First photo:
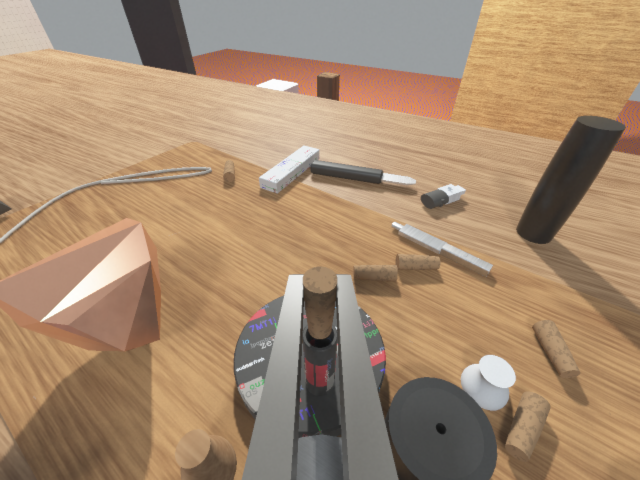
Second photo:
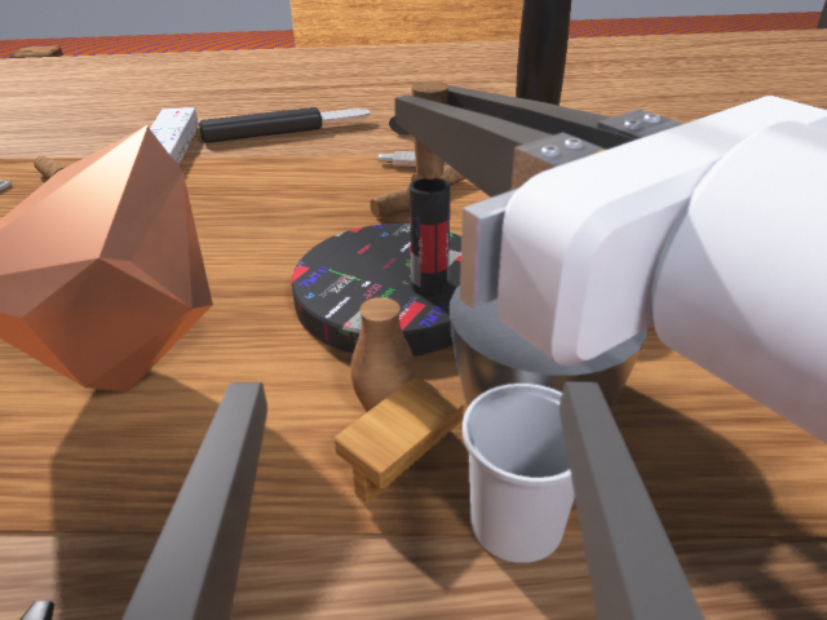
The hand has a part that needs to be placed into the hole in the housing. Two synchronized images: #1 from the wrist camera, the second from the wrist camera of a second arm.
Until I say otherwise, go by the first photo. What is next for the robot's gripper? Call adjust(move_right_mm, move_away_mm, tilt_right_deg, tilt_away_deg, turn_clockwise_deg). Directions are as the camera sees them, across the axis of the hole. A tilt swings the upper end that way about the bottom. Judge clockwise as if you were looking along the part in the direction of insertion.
adjust(0.0, 0.0, 0, 0, 0)
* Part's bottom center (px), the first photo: (319, 328)
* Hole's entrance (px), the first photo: (319, 334)
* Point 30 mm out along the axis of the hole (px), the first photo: (319, 291)
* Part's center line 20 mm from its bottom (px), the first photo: (319, 299)
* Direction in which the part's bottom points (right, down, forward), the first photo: [0.00, 0.75, 0.66]
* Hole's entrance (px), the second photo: (429, 184)
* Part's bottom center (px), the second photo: (429, 173)
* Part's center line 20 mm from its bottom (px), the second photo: (429, 120)
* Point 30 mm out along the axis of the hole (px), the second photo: (429, 105)
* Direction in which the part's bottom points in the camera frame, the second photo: [0.01, 0.81, 0.59]
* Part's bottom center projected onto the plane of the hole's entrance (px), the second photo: (429, 184)
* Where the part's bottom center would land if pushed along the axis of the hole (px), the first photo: (319, 334)
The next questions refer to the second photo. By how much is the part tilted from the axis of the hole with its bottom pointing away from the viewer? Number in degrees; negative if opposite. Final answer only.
0
